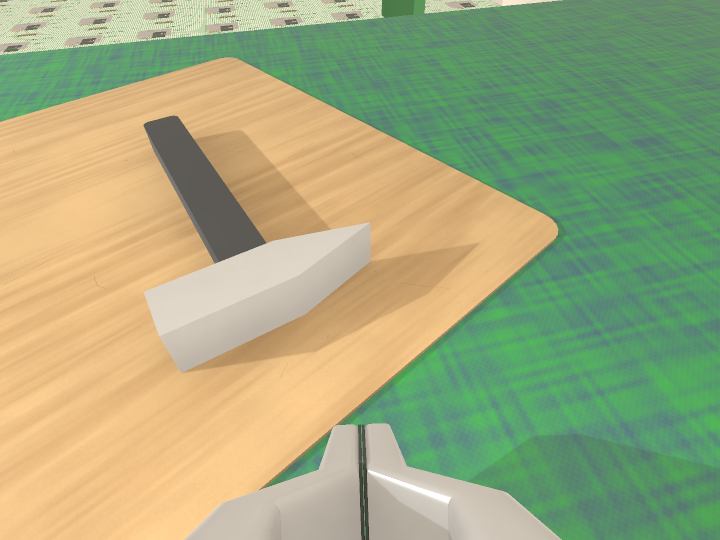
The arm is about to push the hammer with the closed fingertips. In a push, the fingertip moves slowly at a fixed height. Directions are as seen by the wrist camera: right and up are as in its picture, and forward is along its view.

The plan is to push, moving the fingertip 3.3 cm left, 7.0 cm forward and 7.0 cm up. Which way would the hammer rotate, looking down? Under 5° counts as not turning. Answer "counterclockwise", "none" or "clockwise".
counterclockwise

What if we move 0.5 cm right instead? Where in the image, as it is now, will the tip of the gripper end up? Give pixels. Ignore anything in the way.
[380, 463]

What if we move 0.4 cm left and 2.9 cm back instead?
[342, 527]
